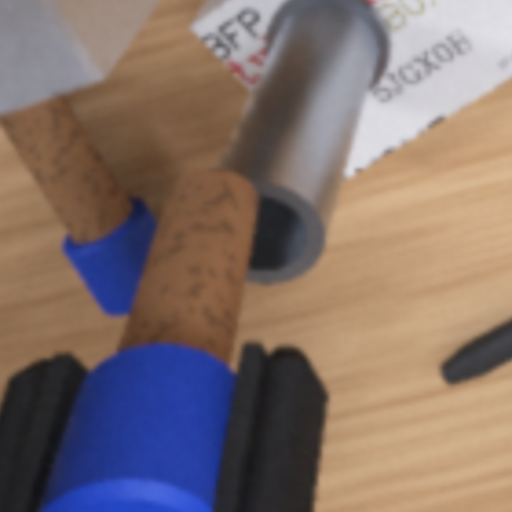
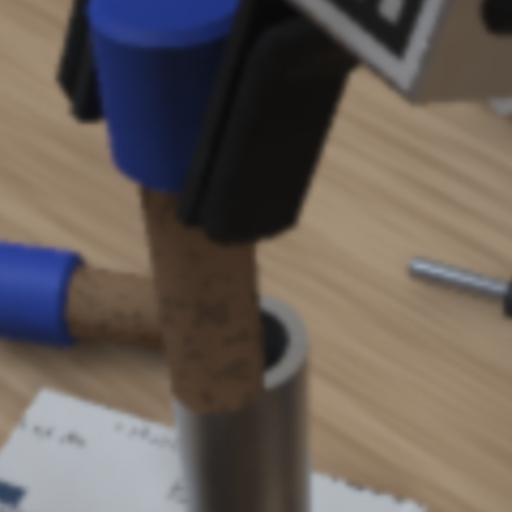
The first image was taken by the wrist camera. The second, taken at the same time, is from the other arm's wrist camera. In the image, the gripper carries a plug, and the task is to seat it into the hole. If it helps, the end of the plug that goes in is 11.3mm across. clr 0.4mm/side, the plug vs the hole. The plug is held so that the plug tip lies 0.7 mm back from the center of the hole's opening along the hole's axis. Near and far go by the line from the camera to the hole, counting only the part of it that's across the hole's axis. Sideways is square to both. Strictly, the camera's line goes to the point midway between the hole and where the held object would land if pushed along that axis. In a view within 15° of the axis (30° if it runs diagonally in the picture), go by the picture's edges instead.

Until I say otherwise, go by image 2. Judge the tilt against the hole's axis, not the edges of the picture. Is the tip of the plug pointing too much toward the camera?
Yes
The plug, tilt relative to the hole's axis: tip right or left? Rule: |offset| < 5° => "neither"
neither
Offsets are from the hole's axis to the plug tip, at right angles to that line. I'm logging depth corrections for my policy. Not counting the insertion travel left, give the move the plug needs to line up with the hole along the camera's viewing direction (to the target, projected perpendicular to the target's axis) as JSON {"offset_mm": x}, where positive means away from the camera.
{"offset_mm": 6.9}
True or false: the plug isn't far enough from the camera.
True
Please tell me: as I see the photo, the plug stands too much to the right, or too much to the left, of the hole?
Too much to the left
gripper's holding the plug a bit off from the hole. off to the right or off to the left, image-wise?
to the left
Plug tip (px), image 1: [213, 202]
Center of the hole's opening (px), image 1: [259, 233]
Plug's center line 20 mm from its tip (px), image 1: [182, 325]
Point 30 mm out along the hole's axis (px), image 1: [187, 430]
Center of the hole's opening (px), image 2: [237, 341]
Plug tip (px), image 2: [218, 382]
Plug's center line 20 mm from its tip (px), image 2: [200, 232]
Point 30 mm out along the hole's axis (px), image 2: [222, 125]
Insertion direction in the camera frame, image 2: [0.02, 0.54, 0.84]
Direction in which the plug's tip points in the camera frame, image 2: [0.05, 0.63, 0.77]
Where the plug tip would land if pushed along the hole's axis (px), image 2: [218, 386]
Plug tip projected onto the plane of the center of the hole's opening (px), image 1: [214, 199]
